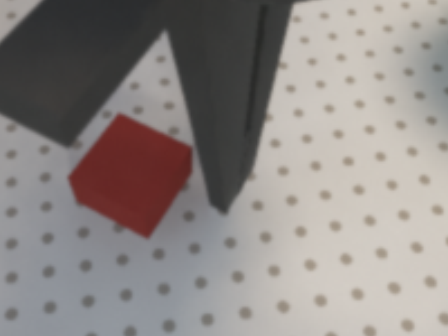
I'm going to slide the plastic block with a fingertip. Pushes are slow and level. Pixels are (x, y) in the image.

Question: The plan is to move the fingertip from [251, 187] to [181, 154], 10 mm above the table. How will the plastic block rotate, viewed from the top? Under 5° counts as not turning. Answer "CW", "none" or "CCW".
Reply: CCW
